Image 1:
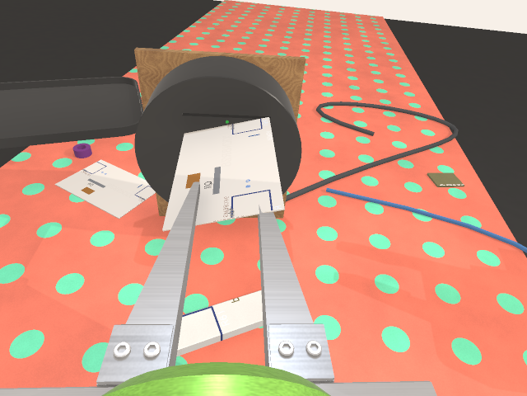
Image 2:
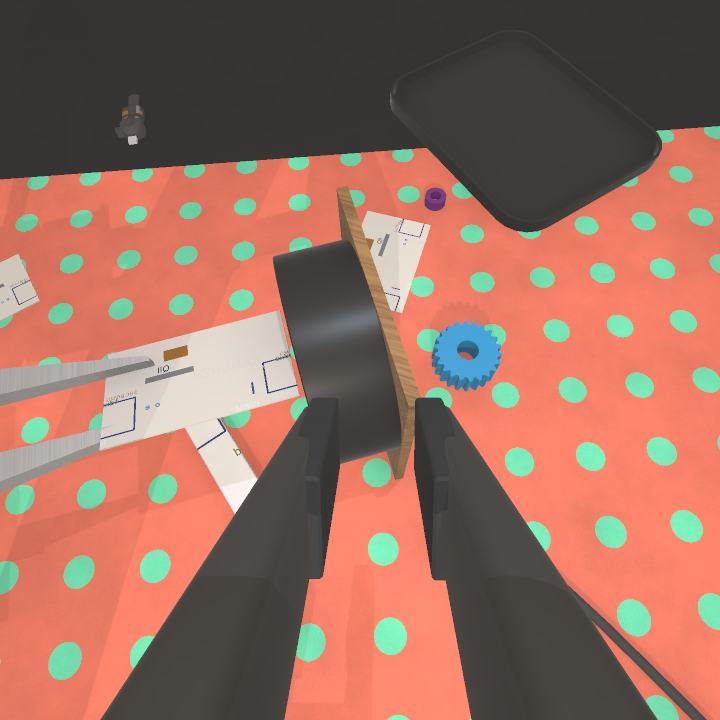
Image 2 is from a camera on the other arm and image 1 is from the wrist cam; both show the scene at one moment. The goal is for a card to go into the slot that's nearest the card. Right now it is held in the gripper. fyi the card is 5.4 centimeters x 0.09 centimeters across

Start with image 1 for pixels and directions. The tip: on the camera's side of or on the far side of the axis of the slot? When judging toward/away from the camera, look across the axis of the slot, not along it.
far side
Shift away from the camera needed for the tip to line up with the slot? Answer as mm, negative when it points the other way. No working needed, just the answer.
-5.0
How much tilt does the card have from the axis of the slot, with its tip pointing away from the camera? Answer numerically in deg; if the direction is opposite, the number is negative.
0
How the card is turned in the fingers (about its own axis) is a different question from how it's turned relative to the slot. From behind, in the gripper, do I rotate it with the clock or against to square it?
with
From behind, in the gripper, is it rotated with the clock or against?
against
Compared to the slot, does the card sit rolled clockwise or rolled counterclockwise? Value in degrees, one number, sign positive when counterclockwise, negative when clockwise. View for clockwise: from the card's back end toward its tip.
14
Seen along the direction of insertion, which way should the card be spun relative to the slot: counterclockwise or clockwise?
It should be spun clockwise.
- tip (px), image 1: (226, 125)
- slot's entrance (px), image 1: (227, 116)
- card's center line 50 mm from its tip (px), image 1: (224, 172)
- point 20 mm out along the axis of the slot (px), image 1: (226, 131)
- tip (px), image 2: (289, 349)
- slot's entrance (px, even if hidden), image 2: (293, 343)
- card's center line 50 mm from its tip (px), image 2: (183, 378)
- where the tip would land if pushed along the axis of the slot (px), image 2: (295, 348)
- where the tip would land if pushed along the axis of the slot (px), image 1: (226, 123)
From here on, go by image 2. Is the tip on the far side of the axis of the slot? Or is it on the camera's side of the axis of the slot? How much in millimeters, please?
far side, 4.5 mm
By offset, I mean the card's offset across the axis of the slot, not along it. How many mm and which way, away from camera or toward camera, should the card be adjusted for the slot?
4.5 mm toward the camera.
